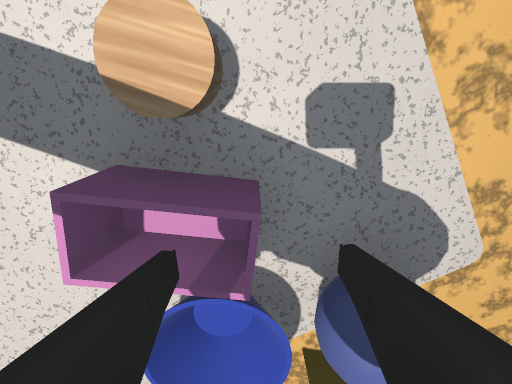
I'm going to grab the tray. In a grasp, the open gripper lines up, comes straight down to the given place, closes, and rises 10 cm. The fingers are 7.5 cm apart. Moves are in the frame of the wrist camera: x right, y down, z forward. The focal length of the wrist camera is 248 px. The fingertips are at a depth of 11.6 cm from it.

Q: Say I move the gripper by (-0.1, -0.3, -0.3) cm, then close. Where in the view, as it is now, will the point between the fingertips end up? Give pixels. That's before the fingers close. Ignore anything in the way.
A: (255, 257)

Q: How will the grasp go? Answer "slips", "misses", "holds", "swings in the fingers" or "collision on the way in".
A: misses
